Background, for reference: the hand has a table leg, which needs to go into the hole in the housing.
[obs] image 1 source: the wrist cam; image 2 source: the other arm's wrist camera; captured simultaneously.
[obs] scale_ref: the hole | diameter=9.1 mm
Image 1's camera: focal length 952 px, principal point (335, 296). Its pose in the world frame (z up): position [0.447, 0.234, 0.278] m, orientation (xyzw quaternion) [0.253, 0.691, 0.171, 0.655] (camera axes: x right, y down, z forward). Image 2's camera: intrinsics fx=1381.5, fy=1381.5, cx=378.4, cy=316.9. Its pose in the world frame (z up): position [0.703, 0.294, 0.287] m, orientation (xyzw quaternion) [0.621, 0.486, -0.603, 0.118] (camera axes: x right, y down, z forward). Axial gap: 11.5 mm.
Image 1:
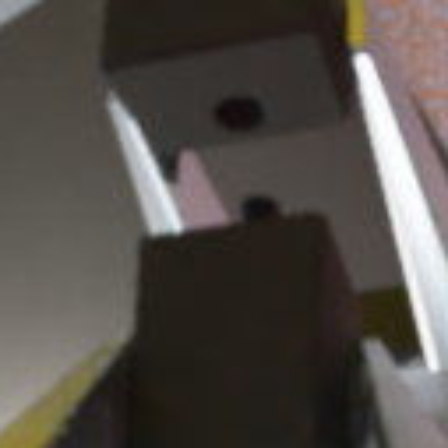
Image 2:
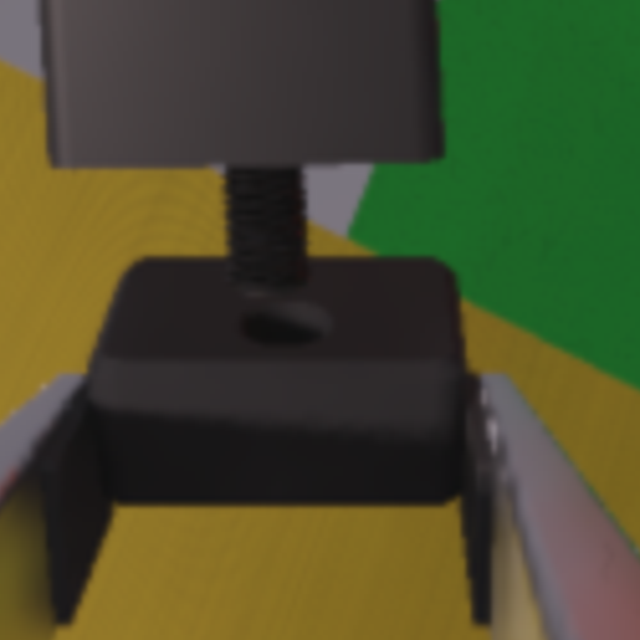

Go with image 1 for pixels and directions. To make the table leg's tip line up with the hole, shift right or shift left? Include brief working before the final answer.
Leading end at (259, 207), hole at (240, 114)
Gap along the axis ≈ 11.5 mm
Pushed straight in, it lands at (259, 156)
Its miss has a component of 18.6 px right
Scale that way ≈ 5.45 px/mm
Offset = 18.6 / 5.45 = 3.4 mm
Answer: left
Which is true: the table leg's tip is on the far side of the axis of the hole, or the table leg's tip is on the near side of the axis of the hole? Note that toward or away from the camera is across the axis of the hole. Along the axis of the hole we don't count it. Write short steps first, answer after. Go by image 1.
Image 1: leading end at (259, 207), hole at (240, 114)
Image 2: leading end at (269, 281), hole at (285, 323)
Let g be the gap along the axis, d the offset away from image 1's camera, and s the offset to the right in image 1
s ≈ 3.4 mm
In image 1 it looks 16.7 mm out along the axis: 0.78 g + 0.63 d - 0.01 s = 16.7
In image 2 it looks 4.0 mm out along the axis: 0.88 g - 0.44 d - 0.17 s = 4.0
Solving: g = 11.4 mm, d = 12.4 mm
Answer: far side
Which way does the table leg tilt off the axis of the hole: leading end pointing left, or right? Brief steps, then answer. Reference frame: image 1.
Leading end at (259, 207)
30 mm back along its center line: (252, 347)
If it were straight, that would be at (260, 355)
The difference has a component of 8.8 px left
At about 5.96 px/mm, that's 8.8 / 5.96 = 1.5 mm
Its back end leans asin(1.5 / 30) = 3° that way, so its leading end points right
Answer: right
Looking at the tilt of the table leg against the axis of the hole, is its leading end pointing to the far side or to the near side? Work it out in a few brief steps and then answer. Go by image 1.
Leading end at (259, 207)
30 mm back along its center line: (252, 347)
If it were straight, that would be at (260, 355)
The difference has a component of 6.9 px to the near side
At about 2.5 px/mm, that's 6.9 / 2.5 = 2.8 mm
Its back end leans asin(2.8 / 30) = 5° that way, so its leading end points to the far side
Answer: far side
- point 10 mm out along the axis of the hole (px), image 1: (240, 160)
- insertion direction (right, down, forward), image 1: [-0.04, -0.88, 0.47]
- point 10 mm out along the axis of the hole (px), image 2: (282, 238)
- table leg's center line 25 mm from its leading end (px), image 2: (254, 14)
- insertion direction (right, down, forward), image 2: [0.00, 0.88, 0.47]
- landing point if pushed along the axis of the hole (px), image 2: (273, 386)
